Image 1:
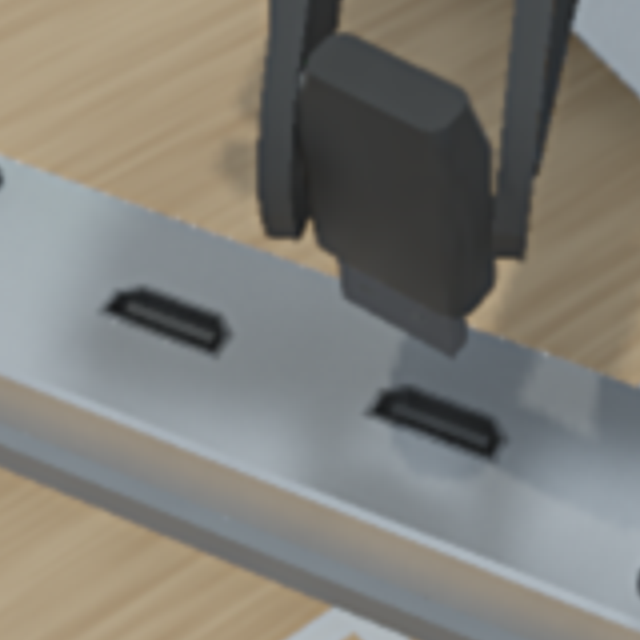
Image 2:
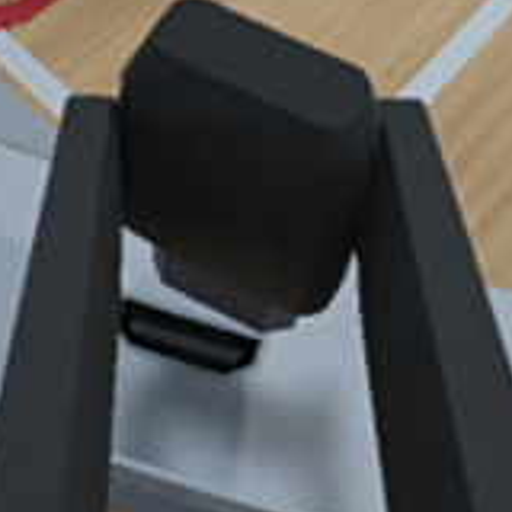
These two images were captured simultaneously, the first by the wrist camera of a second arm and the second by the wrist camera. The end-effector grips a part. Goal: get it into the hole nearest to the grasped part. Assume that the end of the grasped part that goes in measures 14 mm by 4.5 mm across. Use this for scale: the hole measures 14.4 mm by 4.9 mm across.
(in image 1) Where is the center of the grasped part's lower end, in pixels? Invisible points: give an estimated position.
(409, 314)

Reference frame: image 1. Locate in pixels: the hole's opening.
(439, 420)

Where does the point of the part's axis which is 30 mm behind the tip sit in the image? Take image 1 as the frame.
(390, 115)

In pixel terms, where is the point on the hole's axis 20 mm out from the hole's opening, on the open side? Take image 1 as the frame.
(446, 296)

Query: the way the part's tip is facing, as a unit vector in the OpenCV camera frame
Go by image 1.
[0.09, 0.52, 0.85]

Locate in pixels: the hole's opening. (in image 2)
(184, 339)

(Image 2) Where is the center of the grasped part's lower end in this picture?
(223, 291)

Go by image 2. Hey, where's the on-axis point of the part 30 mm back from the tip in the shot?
(254, 98)

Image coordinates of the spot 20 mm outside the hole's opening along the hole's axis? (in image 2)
(179, 266)

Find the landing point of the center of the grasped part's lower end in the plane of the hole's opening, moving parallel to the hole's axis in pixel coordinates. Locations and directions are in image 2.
(222, 346)

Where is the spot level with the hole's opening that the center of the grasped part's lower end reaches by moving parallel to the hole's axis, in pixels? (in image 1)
(407, 411)

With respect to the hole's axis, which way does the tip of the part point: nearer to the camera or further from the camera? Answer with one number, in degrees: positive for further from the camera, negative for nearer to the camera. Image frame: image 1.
6

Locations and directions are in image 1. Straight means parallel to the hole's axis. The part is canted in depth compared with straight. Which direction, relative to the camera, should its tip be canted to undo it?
Toward the camera

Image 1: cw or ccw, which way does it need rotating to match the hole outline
ccw

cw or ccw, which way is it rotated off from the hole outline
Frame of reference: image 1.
cw

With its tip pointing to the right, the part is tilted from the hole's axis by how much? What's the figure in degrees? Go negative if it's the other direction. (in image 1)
4

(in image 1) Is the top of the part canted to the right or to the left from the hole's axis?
left

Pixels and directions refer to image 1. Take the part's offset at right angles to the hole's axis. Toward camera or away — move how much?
1.0 mm toward the camera.

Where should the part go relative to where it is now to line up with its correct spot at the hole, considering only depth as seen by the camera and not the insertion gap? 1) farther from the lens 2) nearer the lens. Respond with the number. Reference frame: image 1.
2

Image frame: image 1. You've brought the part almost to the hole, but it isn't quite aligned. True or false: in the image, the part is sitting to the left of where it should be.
True

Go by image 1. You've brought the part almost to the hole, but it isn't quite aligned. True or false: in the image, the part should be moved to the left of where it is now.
False

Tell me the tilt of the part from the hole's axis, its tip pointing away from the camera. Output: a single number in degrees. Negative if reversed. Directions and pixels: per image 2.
-6

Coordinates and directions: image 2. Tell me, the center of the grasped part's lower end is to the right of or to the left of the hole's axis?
right

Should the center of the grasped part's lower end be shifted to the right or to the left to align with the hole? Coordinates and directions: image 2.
left

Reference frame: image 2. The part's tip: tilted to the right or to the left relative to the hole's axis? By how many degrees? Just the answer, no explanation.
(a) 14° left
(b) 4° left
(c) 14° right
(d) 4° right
b
